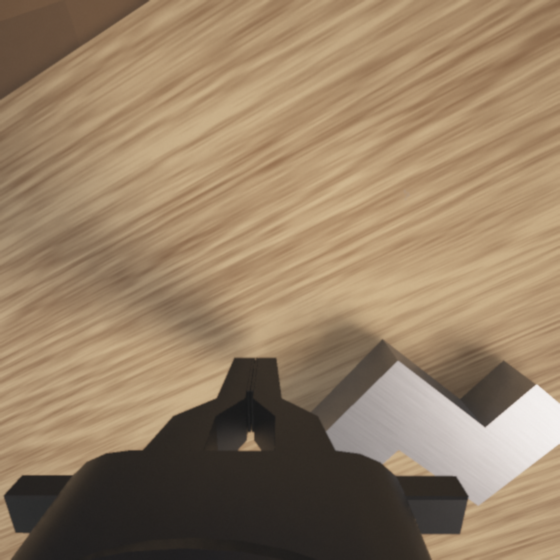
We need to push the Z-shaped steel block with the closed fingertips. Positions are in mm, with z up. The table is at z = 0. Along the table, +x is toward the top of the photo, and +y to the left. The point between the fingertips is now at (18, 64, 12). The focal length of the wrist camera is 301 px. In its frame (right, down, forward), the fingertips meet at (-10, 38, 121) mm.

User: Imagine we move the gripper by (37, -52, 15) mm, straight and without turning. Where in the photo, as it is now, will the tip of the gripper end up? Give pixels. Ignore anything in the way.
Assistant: (411, 301)

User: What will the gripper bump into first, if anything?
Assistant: Nothing

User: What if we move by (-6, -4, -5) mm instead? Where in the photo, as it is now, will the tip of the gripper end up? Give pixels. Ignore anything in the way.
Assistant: (265, 380)

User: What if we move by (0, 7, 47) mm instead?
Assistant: (214, 484)

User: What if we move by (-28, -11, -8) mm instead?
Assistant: (282, 419)

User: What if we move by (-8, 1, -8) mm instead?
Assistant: (255, 380)
